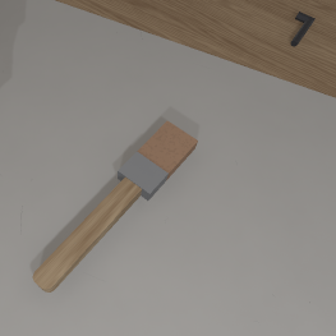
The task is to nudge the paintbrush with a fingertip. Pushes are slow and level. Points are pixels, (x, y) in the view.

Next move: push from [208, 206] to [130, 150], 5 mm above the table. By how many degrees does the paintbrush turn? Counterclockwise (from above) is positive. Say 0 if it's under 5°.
31
